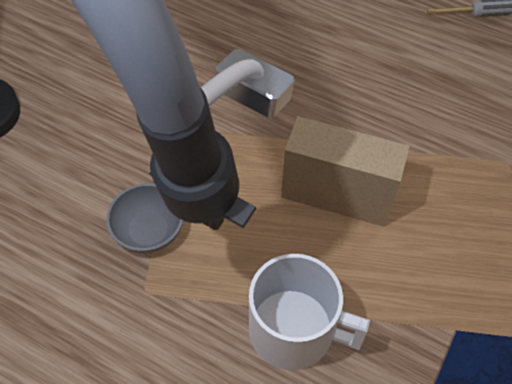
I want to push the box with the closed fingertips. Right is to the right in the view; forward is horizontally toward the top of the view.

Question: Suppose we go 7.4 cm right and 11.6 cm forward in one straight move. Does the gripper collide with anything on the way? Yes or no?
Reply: No
